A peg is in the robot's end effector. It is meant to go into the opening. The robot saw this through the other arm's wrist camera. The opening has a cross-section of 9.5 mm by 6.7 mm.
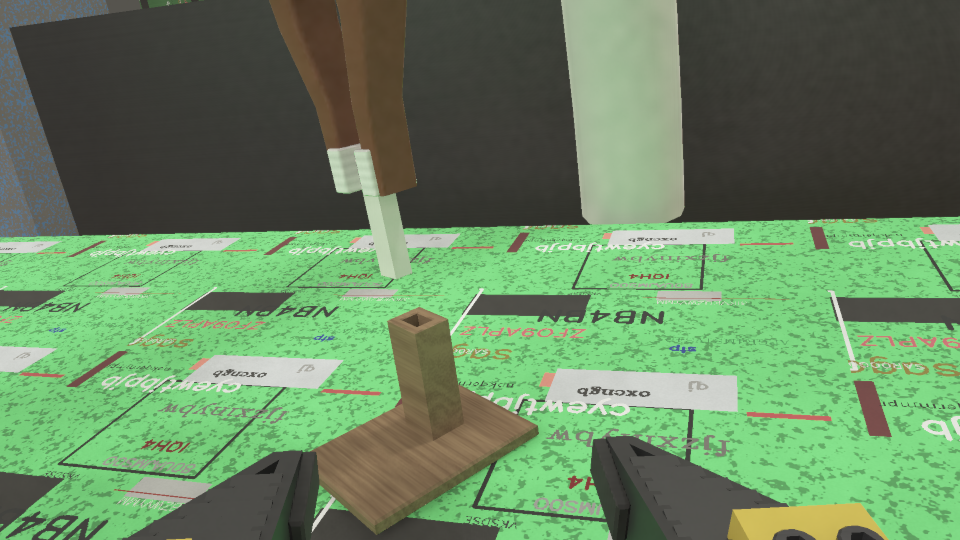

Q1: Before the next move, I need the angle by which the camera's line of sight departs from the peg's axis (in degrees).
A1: 73
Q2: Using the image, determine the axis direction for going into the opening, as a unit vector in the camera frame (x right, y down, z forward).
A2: [0.12, 0.92, 0.36]
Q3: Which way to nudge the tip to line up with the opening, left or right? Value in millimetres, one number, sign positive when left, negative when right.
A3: -4.2
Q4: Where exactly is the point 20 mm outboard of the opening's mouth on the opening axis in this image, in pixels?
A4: x=407, y=264
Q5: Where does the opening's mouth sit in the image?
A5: x=417, y=319
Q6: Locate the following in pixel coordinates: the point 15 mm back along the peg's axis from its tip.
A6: x=387, y=231
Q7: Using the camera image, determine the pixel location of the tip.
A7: x=396, y=274
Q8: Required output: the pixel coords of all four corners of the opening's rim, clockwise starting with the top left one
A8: x=401, y=319, x=417, y=312, x=433, y=319, x=417, y=326
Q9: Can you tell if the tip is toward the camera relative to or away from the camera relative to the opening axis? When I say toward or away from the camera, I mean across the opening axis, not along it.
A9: away
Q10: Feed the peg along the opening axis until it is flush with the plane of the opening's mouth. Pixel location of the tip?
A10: x=404, y=319
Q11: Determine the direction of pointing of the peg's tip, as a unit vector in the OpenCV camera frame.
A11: [0.17, 0.94, 0.30]
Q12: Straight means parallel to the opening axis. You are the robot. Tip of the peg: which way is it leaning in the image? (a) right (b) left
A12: a
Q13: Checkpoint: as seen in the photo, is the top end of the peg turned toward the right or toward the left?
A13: left
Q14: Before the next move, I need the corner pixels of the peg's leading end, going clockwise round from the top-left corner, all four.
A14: x=381, y=275, x=397, y=269, x=412, y=273, x=396, y=279
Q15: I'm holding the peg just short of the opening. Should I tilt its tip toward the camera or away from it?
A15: Away from the camera.
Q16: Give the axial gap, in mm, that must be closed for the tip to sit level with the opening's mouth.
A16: 16.7 mm
